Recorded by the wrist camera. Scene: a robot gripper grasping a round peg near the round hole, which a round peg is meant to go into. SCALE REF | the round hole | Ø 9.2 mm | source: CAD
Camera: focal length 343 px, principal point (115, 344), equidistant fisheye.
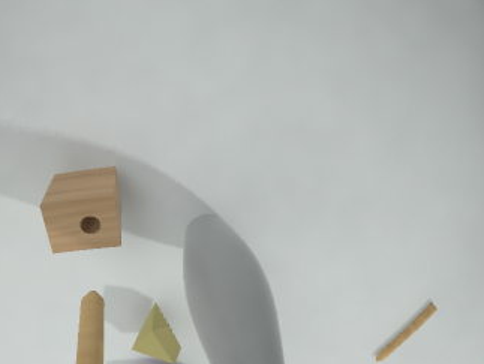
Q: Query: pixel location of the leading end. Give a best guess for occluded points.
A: (93, 293)
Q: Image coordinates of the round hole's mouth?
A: (90, 225)
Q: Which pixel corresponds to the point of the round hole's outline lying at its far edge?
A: (89, 233)
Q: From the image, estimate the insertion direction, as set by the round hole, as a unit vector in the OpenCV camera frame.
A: [0.02, -0.76, 0.65]
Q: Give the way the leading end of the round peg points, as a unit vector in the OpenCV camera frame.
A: [-0.01, -0.76, 0.65]
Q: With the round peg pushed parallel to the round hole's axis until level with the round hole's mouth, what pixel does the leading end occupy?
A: (98, 246)
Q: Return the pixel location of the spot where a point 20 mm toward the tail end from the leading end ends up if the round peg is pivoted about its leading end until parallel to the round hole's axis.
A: (89, 331)
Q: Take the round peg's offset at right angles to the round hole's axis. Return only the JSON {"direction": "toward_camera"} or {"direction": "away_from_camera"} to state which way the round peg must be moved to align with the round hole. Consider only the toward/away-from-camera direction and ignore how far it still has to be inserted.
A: {"direction": "toward_camera"}
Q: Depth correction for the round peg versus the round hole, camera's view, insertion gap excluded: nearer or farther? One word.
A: nearer
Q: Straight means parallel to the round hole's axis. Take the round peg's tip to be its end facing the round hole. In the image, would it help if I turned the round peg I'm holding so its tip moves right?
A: Yes
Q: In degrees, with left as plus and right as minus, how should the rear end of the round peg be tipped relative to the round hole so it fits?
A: +1.9°
